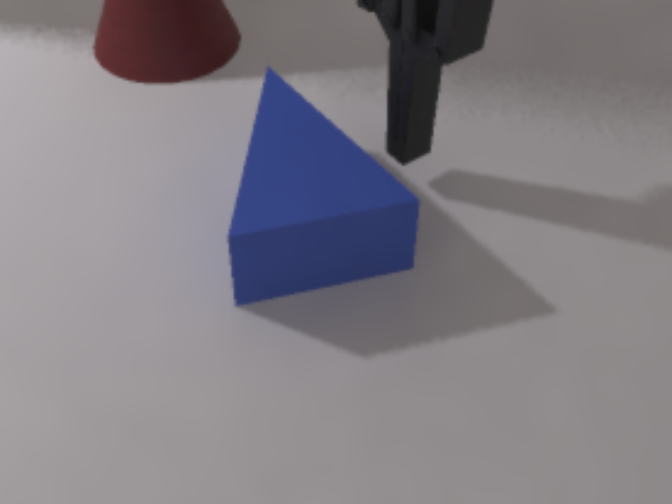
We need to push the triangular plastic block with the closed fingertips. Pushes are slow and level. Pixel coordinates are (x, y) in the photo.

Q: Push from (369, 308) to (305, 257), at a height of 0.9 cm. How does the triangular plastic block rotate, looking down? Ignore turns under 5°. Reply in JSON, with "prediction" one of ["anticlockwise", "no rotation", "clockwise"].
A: {"prediction": "clockwise"}

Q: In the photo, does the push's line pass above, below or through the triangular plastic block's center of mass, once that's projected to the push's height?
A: Below it

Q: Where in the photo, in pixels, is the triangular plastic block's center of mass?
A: (304, 196)

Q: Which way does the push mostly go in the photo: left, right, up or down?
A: left
